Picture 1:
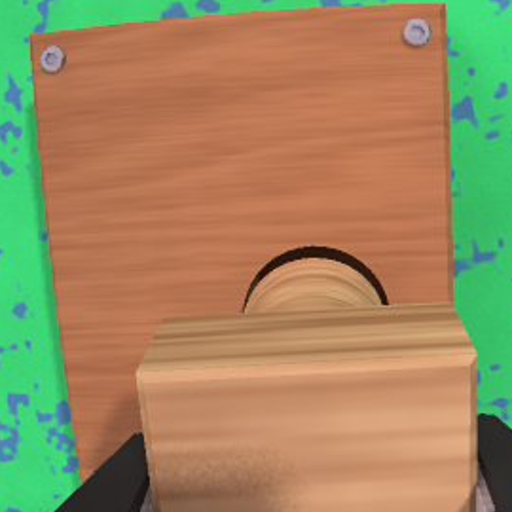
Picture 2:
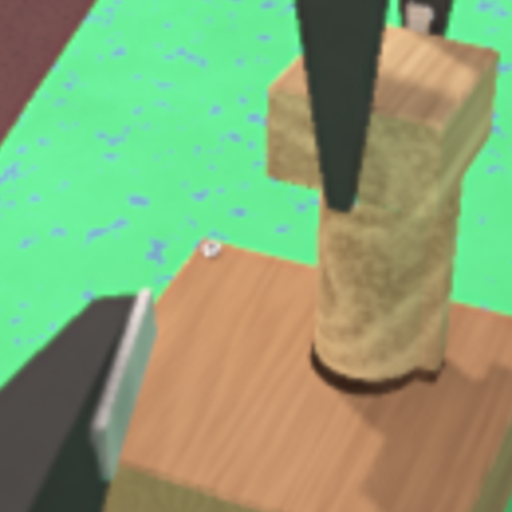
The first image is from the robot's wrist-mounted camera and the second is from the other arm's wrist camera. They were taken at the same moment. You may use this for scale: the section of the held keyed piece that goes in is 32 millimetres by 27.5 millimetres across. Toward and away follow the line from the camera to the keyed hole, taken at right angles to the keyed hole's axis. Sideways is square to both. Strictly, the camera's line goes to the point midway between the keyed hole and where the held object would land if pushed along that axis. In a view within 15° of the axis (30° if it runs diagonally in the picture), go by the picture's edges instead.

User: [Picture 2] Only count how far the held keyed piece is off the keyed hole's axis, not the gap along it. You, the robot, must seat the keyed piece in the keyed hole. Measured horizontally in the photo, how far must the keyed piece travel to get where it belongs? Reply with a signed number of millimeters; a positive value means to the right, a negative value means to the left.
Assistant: -0.7 mm
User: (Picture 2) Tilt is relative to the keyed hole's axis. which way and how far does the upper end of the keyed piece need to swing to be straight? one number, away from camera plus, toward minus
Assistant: -5°
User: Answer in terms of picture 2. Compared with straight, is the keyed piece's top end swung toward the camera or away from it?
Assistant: The top end is swung away from the camera.
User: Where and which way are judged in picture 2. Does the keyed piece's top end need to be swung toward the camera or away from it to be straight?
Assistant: The top end needs to be swung toward the camera.
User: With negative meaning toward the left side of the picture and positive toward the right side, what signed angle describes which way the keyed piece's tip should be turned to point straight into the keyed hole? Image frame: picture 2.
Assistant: +4°
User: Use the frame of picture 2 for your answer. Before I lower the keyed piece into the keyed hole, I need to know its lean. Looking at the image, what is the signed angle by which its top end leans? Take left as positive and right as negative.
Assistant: -4°
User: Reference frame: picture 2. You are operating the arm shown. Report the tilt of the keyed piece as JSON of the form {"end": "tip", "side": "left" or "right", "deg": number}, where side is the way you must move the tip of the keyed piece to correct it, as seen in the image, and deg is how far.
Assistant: {"end": "tip", "side": "right", "deg": 4}
